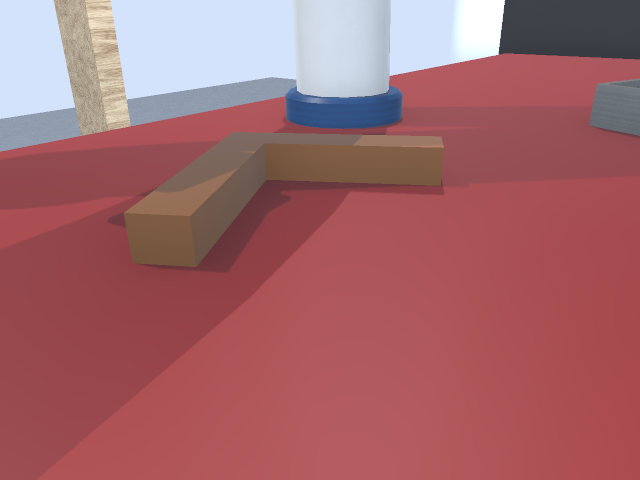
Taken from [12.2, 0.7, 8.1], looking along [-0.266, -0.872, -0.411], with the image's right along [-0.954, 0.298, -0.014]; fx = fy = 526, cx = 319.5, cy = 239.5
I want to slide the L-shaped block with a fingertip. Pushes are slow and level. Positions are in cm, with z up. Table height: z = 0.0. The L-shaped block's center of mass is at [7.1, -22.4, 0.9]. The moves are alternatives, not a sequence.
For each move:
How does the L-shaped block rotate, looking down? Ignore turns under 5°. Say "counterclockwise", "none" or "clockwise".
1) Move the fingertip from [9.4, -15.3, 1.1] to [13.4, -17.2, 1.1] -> clockwise
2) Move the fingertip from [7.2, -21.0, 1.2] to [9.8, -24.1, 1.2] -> clockwise
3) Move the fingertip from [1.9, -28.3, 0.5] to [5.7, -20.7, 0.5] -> clockwise
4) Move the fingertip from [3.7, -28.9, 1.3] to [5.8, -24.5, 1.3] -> none
